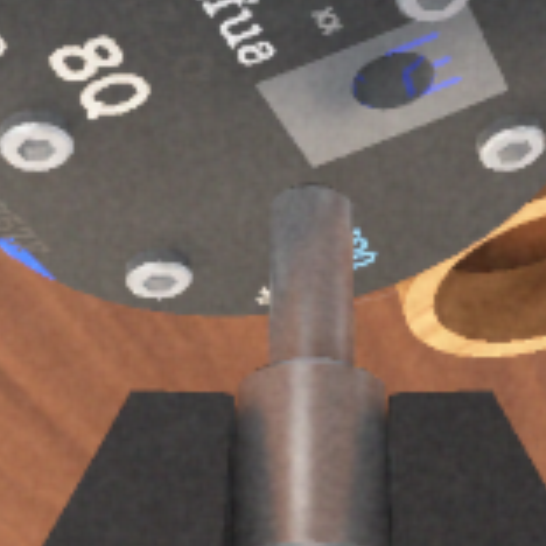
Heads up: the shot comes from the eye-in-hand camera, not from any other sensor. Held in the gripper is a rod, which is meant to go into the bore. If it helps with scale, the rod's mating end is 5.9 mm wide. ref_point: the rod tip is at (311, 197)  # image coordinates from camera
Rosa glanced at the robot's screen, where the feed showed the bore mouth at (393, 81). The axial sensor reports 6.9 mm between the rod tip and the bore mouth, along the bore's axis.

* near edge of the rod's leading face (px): (306, 182)
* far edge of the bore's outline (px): (399, 107)
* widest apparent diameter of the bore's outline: 86 px
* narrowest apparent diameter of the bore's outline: 54 px
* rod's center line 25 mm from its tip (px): (311, 507)
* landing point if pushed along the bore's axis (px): (296, 128)
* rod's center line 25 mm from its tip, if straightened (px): (380, 493)
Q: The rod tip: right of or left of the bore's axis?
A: left
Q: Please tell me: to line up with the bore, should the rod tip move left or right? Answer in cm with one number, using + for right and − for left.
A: +0.82
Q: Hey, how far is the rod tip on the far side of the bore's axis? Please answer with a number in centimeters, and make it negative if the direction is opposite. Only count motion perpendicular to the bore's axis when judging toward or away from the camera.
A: +0.27
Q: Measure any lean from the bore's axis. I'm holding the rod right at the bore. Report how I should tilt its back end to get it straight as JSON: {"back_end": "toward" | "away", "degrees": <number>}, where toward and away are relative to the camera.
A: {"back_end": "toward", "degrees": 1.6}
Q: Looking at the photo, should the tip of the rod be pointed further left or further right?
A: It should be pointed further left.
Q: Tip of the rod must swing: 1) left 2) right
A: 1
